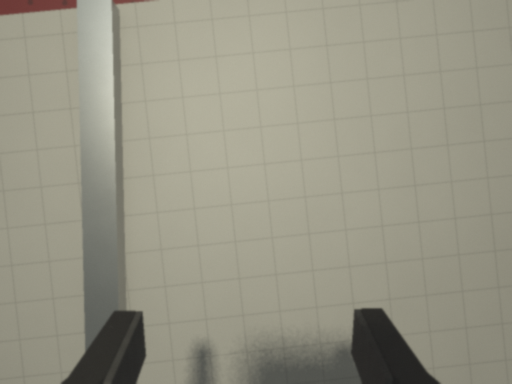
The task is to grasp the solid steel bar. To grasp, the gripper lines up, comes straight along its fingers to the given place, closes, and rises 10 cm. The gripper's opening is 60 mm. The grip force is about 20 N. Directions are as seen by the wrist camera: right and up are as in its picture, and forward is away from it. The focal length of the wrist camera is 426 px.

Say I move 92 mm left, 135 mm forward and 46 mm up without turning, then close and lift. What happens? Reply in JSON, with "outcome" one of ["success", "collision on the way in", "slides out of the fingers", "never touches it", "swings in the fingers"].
{"outcome": "success"}
